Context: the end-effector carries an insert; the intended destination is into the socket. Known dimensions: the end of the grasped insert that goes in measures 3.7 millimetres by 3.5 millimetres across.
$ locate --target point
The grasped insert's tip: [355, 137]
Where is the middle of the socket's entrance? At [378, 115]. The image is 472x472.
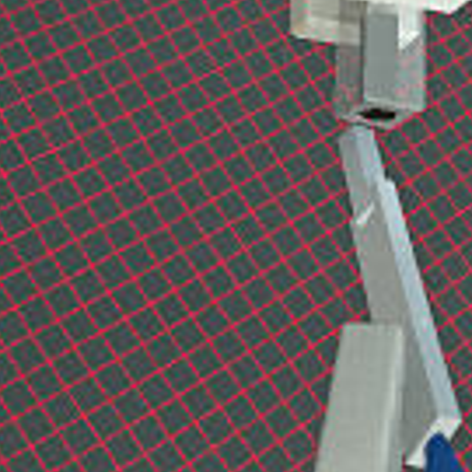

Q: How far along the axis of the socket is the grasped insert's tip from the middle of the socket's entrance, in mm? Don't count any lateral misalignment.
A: 1 mm
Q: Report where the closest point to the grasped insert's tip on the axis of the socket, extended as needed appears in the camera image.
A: [377, 125]
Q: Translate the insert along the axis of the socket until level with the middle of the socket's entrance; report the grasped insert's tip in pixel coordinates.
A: [356, 128]
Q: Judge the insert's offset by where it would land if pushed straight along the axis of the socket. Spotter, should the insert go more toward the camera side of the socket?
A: Yes
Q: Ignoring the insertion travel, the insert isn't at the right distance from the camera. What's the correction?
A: Bring it closer to the camera.
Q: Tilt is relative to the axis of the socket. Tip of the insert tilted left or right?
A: Left
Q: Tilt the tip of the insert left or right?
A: Right
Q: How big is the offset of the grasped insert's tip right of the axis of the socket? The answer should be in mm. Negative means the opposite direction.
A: -2
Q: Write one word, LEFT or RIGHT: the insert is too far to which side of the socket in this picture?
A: LEFT
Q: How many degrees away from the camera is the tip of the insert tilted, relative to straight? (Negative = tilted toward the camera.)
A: 35.5°
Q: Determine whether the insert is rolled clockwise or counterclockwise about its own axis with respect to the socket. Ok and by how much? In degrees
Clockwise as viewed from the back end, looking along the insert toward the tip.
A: Unclear from this view: somewhere between 18.0° clockwise and 27.0° counterclockwise. A closer look or another angle would help.
